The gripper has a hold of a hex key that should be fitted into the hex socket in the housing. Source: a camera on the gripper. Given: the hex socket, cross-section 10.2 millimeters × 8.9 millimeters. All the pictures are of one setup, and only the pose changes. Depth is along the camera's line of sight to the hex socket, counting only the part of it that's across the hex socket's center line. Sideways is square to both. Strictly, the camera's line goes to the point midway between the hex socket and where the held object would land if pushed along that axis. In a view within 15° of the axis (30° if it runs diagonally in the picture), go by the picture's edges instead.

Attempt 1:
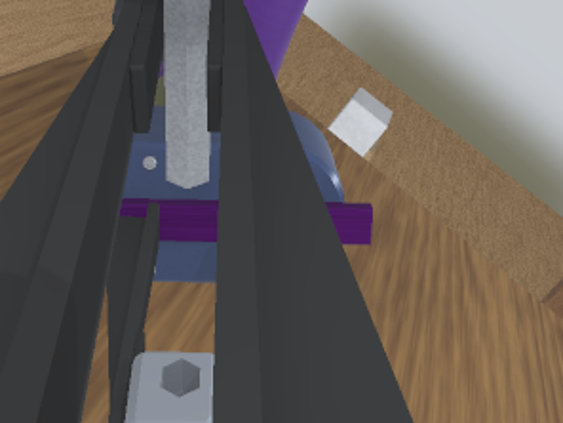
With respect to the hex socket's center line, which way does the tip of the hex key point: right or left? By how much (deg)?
0.0°
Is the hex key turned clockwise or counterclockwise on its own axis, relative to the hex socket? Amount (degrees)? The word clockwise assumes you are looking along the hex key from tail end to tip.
0.0°
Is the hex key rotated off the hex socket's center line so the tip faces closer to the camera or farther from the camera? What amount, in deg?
0.0°

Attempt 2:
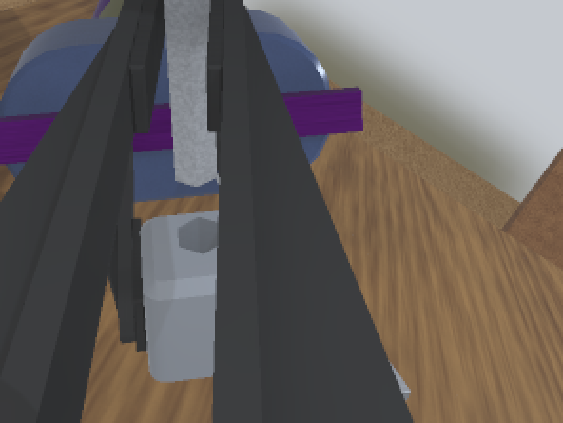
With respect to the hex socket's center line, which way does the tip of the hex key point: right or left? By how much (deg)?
right, 0.5°
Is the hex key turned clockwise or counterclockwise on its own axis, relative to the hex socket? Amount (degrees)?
clockwise, 2.3°
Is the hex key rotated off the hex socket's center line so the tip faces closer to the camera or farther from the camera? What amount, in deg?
farther, 1.6°

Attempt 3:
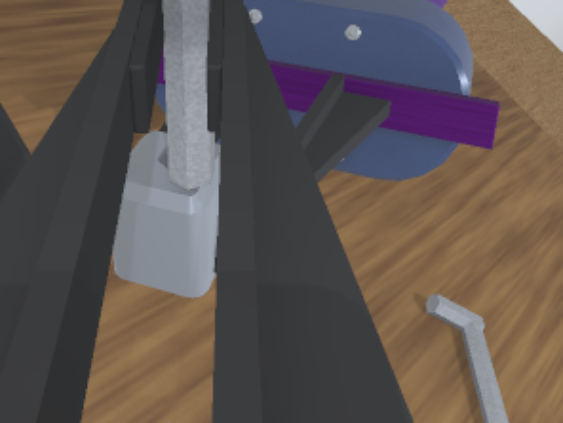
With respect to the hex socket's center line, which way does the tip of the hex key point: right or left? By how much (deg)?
left, 0.2°
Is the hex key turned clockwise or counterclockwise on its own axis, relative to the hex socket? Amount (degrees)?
counterclockwise, 10.2°
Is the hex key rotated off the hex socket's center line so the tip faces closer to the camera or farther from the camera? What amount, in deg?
closer, 0.3°

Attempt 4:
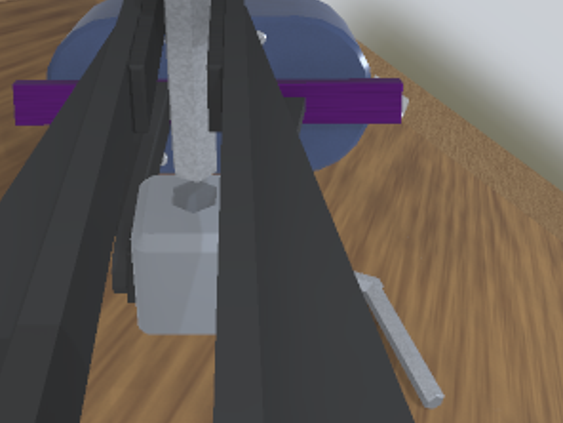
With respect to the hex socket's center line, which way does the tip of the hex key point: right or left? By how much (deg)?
right, 0.3°
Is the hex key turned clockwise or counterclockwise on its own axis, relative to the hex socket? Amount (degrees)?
counterclockwise, 9.8°
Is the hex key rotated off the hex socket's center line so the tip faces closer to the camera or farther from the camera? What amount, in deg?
farther, 4.4°

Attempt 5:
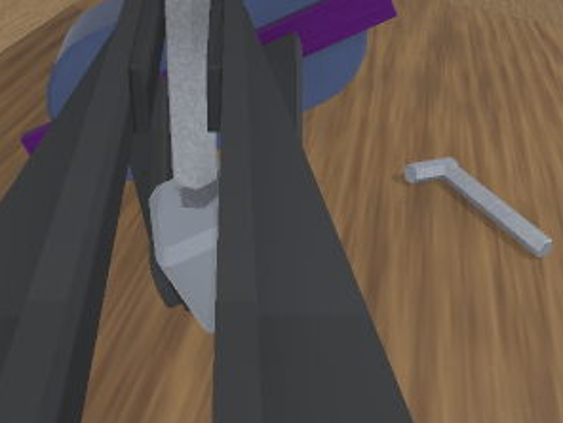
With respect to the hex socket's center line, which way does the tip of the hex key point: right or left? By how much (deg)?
left, 22.2°
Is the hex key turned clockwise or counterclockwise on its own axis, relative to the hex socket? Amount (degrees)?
clockwise, 0.8°

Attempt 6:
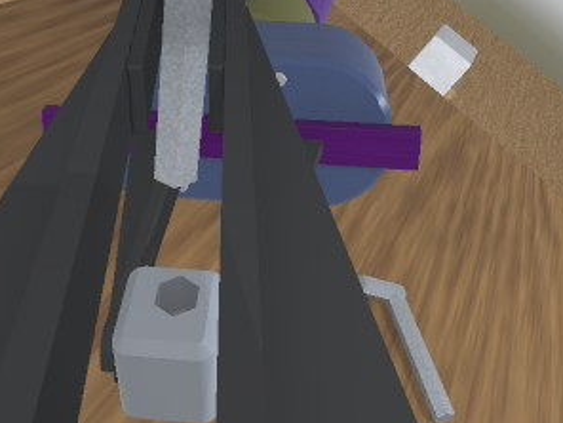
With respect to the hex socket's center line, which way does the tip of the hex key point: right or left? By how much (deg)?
left, 6.7°
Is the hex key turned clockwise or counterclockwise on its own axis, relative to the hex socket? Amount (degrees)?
counterclockwise, 6.0°
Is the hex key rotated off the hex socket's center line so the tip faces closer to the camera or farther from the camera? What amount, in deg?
closer, 3.9°

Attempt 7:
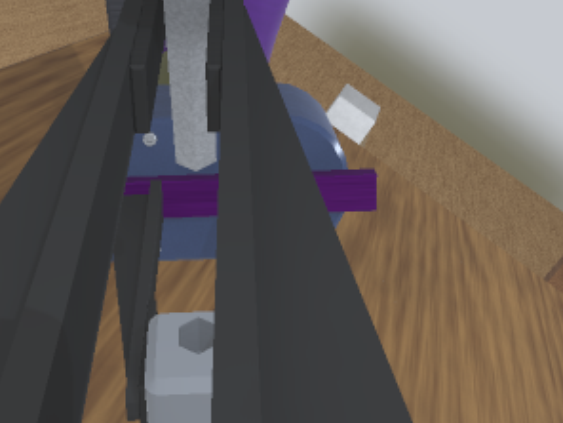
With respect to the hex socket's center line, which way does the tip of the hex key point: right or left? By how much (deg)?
right, 0.8°
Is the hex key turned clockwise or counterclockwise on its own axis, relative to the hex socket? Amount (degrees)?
counterclockwise, 0.3°
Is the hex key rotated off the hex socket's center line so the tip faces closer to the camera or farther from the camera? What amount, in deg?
farther, 10.6°

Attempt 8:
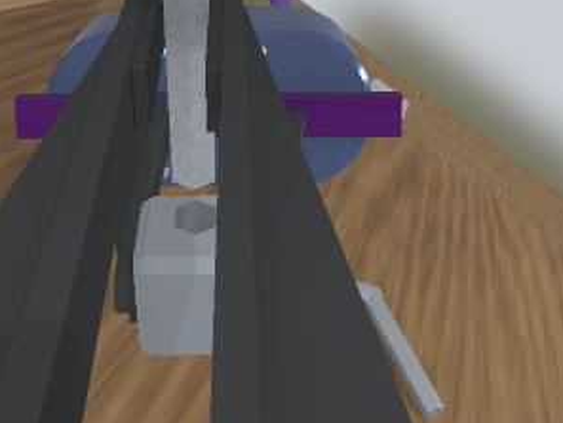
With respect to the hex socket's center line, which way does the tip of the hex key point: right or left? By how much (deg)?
0.0°
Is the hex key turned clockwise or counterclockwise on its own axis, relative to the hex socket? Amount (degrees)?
0.0°
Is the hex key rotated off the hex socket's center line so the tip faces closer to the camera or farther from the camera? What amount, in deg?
0.0°
